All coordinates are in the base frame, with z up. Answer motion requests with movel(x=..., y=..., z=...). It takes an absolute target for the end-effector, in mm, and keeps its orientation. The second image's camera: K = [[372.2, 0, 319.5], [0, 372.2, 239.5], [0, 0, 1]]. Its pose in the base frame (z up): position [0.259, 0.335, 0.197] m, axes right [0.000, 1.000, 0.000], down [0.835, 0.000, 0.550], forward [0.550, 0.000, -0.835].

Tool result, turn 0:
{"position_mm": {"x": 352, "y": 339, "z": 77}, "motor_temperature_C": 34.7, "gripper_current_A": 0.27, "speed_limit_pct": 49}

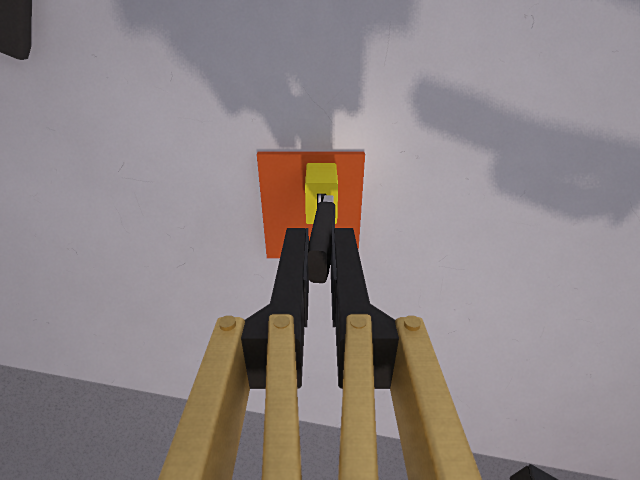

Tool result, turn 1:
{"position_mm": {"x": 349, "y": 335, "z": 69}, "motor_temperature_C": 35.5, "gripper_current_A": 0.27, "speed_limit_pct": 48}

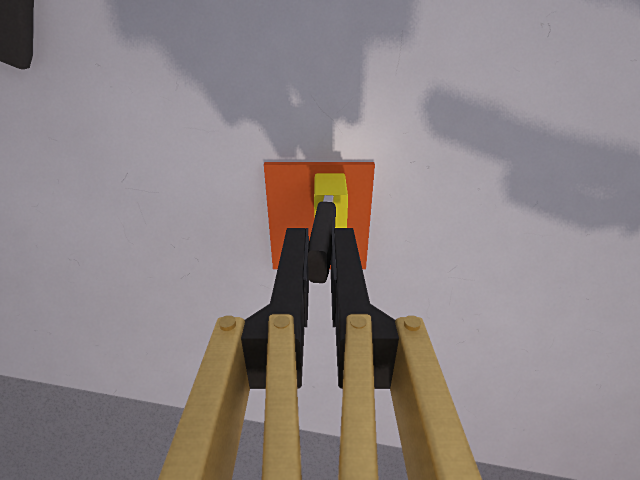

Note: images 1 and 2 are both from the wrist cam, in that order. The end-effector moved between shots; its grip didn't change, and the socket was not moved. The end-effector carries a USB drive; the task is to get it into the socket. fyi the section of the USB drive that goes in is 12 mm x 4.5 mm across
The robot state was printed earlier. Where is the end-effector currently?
{"x": 349, "y": 335, "z": 69}
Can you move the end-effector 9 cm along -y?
movel(x=349, y=245, z=69)
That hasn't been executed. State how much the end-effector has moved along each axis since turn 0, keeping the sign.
{"x": -3, "y": -4, "z": -8}
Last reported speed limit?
48%
